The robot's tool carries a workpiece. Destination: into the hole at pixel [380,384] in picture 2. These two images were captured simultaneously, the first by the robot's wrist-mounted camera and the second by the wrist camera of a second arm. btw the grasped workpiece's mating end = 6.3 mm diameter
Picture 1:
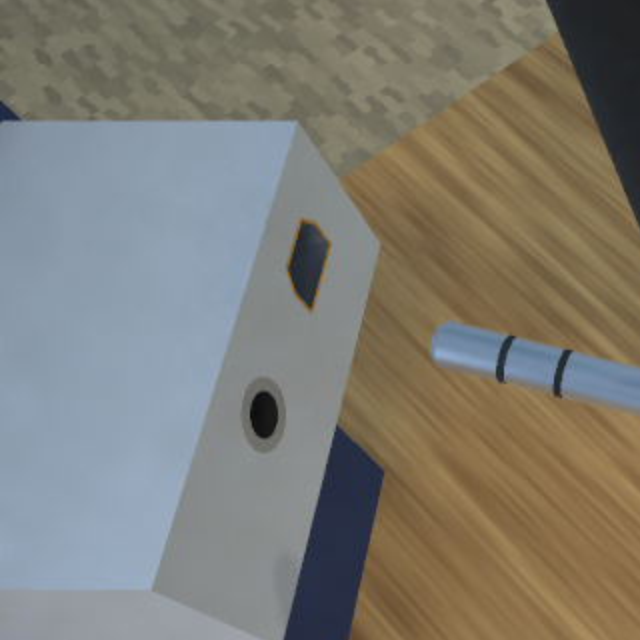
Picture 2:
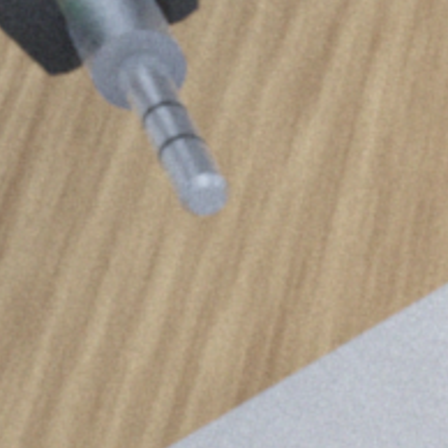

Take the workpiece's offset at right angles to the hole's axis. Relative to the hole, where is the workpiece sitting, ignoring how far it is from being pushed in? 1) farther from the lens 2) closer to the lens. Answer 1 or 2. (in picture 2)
2
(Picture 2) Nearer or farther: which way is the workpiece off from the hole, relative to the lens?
Nearer
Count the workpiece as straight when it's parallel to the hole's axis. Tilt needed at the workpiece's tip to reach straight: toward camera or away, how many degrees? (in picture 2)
Away, 11°
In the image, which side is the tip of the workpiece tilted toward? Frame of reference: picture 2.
Left
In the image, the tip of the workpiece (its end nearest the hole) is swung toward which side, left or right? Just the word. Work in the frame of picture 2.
left
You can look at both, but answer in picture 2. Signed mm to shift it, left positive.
-1.3 mm
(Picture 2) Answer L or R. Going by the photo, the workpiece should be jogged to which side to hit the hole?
R
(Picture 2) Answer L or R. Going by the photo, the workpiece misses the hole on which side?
L
